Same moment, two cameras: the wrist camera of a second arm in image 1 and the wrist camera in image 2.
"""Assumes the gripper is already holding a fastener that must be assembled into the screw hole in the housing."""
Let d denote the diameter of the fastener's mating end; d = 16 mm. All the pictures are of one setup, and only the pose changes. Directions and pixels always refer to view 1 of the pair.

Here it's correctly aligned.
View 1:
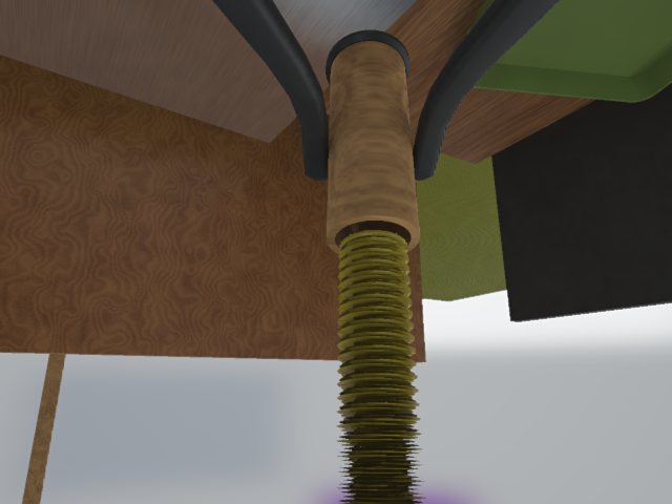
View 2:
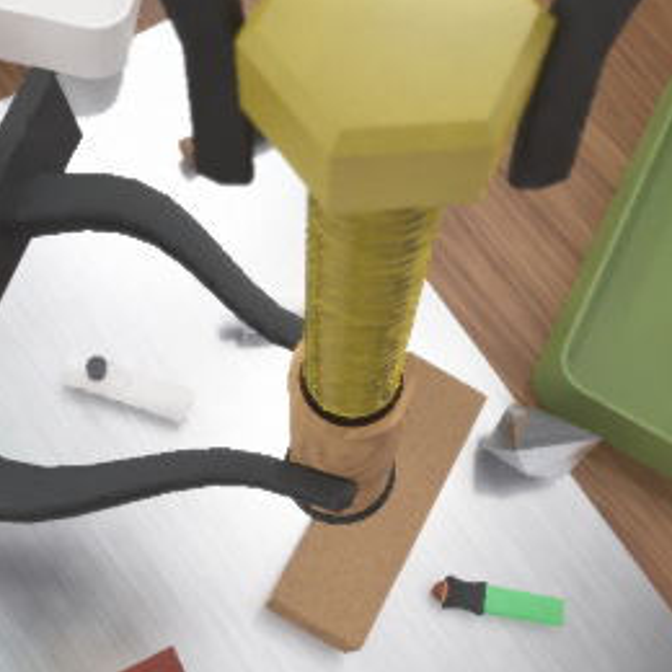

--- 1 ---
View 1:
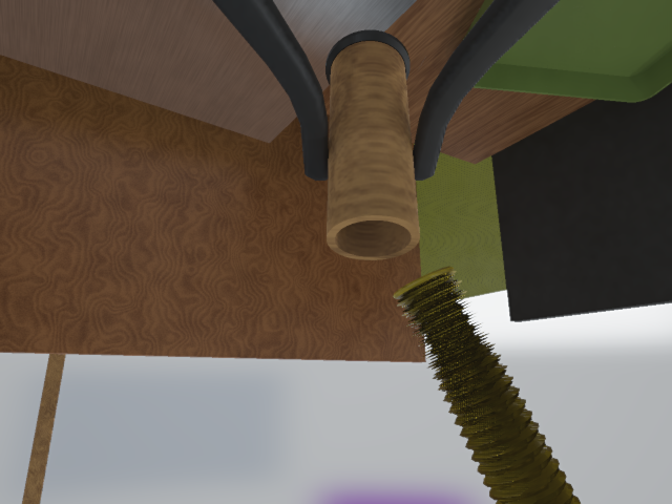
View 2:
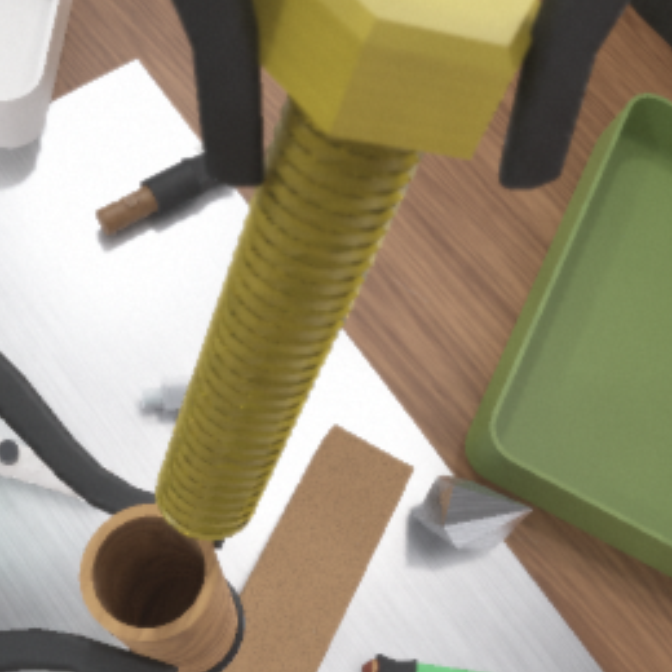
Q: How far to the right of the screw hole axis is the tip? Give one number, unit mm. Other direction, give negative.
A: 10.8

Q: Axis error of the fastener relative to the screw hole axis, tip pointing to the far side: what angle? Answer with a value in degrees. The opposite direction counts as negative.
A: -14.5
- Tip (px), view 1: [422, 280]

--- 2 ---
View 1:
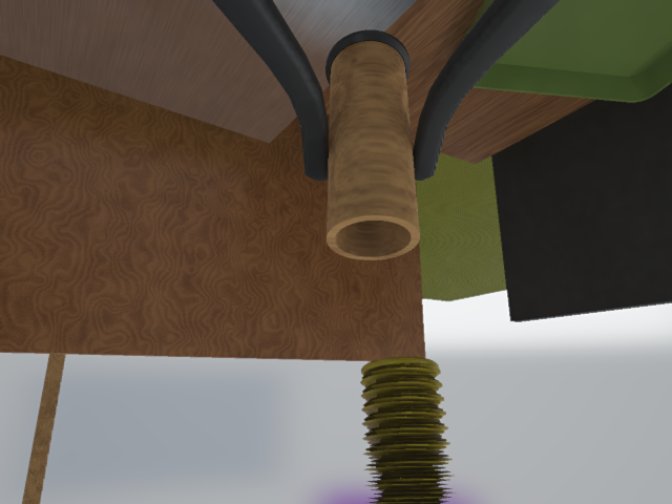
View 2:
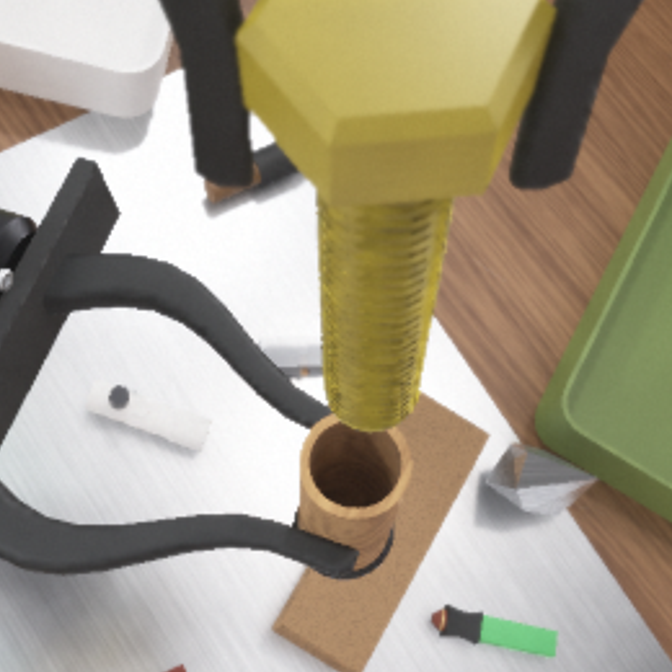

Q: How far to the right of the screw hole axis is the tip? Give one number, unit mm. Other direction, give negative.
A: 4.5

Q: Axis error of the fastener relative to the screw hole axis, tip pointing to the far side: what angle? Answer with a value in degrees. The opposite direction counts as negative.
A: 2.6
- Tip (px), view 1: [399, 367]
